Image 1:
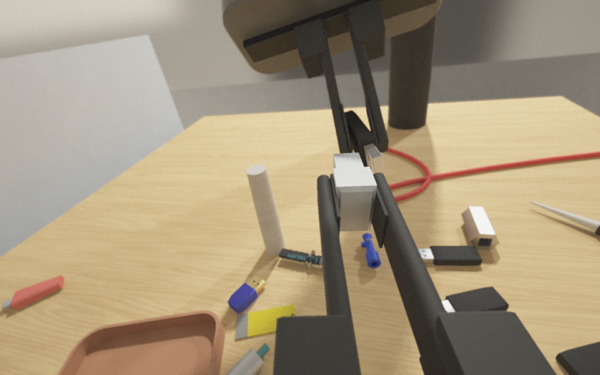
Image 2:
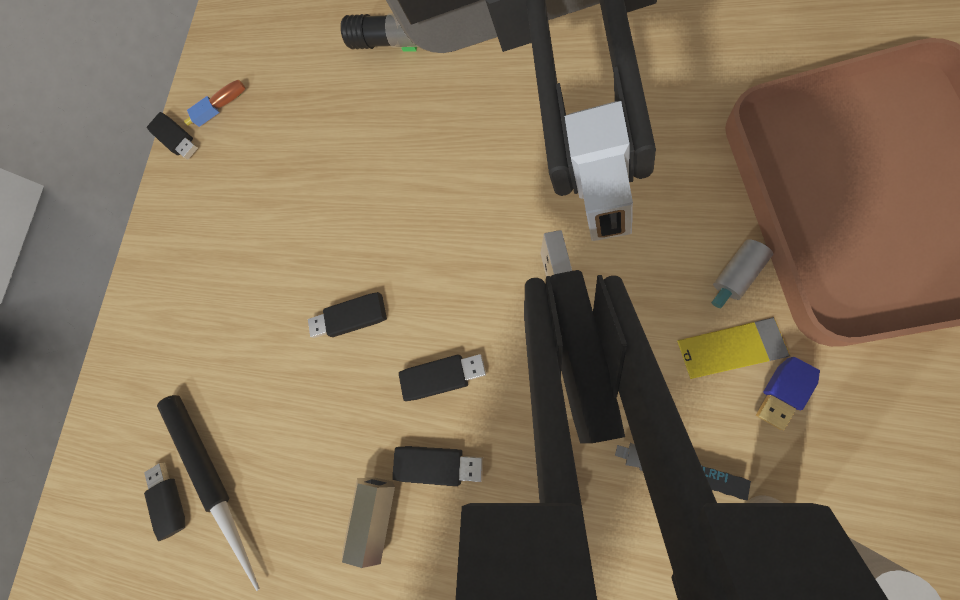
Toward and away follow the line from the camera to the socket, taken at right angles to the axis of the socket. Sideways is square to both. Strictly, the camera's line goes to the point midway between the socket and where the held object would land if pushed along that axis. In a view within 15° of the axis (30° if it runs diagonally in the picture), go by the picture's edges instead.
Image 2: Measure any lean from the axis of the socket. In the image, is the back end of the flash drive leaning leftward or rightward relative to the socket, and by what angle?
Rightward, 6°
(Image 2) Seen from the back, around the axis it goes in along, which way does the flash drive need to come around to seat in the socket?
Counterclockwise
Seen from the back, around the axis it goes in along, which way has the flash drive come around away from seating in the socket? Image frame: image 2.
Clockwise
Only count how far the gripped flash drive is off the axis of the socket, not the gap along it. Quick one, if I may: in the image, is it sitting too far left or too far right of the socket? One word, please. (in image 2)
left
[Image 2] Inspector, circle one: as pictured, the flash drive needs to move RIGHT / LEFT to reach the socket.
Right
